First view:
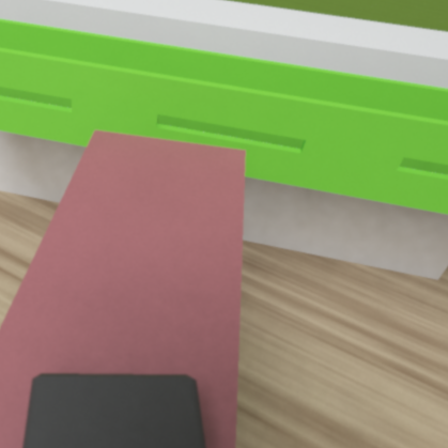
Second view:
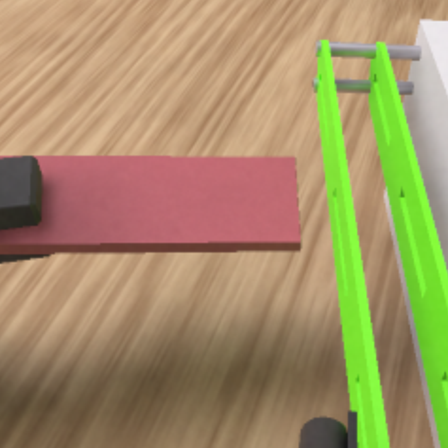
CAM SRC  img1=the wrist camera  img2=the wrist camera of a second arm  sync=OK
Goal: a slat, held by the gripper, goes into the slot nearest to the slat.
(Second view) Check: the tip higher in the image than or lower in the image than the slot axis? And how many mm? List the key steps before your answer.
Tip at [298, 200], slot at [339, 238]
Gap along the axis ≈ 10.7 mm
Pushed straight in, it lands at [335, 201]
Its miss has a component of 37.2 px up in the image
Scale that way ≈ 3.62 px/mm
Offset = 37.2 / 3.62 = 10.3 mm
=> Higher, 10.3 mm

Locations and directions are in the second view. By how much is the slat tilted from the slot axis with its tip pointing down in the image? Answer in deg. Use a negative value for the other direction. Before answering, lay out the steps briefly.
Tip at [298, 200]
50 mm back along its center line: [117, 201]
If it were straight, that would be at [116, 198]
The difference has a component of 2.6 px down in the image
At about 3.67 px/mm, that's 2.6 / 3.67 = 0.7 mm
Its tail end leans asin(0.7 / 50) = 1° that way, so its tip points up in the image
=> -1

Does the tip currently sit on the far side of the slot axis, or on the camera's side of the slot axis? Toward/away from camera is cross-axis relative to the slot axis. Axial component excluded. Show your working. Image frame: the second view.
The second view: tip at [298, 200], slot at [339, 238]
The first view: tip at [167, 144], slot at [228, 133]
Let g be the gap along the axis, d the offset away from the second view's camera, and s the offset downward in the second view
s ≈ -10.3 mm
In the second view it looks 12.0 mm out along the axis: 0.99 g + 0.13 d = 12.0
In the first view it looks -14.8 mm across the axis (right is positive): -0.82 d + 0.58 s = -14.8
Solving: g = 10.7 mm, d = 10.8 mm
=> Far side

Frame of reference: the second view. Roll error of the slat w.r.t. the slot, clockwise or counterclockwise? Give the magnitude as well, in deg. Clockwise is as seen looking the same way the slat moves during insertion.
Counterclockwise, 3 degrees
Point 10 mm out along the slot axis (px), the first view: [227, 154]
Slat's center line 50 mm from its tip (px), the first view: [128, 300]
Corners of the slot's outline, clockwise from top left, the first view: [158, 114], [306, 140], [301, 153], [156, 127]
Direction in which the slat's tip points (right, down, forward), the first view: [0.22, -0.61, 0.76]
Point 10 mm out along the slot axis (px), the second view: [303, 238]
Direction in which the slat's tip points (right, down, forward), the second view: [1.00, -0.02, 0.10]
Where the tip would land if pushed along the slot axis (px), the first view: [173, 123]
